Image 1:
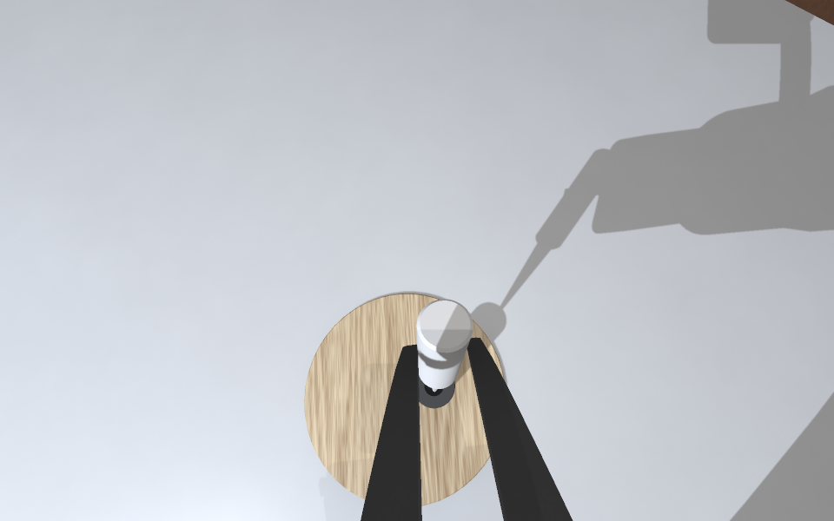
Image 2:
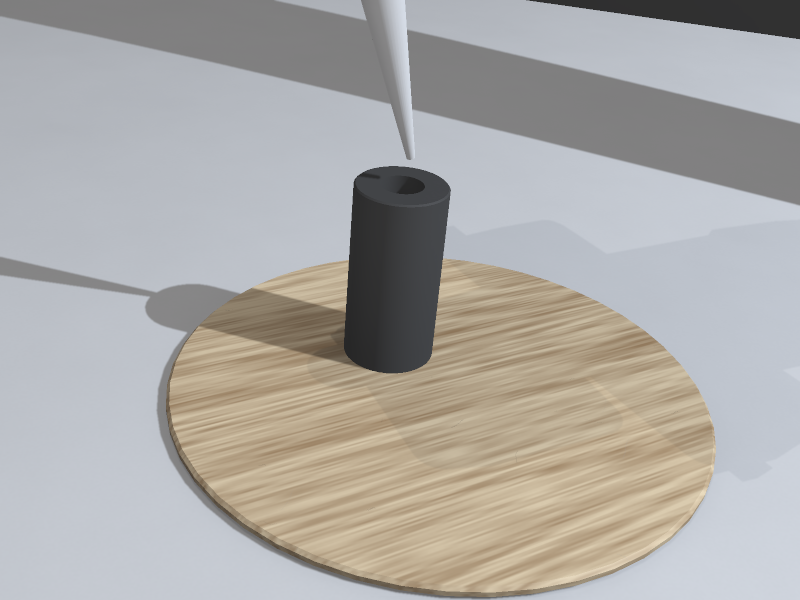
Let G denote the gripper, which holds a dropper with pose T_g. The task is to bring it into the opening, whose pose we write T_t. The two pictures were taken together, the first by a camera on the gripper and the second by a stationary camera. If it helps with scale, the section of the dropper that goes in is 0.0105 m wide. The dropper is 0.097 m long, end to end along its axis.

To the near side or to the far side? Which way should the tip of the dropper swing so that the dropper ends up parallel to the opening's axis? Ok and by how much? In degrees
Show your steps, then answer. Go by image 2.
If it were straight, the dropper would be seen about 68° from end-on
It's seen about 63° from end-on
Its tail end leans 68 - 63 = 5° to the near side, so its tip points to the far side
So: near side, 5°
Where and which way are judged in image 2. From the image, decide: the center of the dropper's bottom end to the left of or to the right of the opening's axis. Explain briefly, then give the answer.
Tip at (410, 157), opening at (402, 184)
Gap along the axis ≈ 6.7 mm
Pushed straight in, it lands at (408, 183)
Its miss has a component of 5.9 px right
Scale that way ≈ 4.15 px/mm
Offset = 5.9 / 4.15 = 1.4 mm
So: right
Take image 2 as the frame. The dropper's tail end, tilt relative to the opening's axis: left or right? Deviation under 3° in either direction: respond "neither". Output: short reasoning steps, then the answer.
Tip at (410, 157)
30 mm back along its center line: (389, 36)
If it were straight, that would be at (422, 31)
The difference has a component of 32.1 px left
At about 4.53 px/mm, that's 32.1 / 4.53 = 7.1 mm
Its tail end leans asin(7.1 / 30) = 14° that way, so its tip points right
So: left
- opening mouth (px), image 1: (434, 385)
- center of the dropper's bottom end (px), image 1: (434, 389)
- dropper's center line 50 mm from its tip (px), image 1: (438, 364)
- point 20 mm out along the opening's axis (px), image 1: (434, 387)
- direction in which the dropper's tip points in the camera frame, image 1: [-0.02, 0.51, 0.86]
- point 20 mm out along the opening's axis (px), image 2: (409, 104)
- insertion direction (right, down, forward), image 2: [-0.08, 0.86, 0.51]
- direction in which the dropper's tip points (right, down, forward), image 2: [0.16, 0.80, 0.58]
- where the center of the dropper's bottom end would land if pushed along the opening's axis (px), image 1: (434, 389)
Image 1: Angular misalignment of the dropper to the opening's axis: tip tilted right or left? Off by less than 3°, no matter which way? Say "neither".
neither
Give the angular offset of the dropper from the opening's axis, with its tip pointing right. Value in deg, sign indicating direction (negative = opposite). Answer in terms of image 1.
-1
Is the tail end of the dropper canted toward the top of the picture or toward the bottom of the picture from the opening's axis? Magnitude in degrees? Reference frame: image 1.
up, 15°
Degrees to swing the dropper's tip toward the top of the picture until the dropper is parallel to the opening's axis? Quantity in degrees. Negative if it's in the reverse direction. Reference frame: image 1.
15
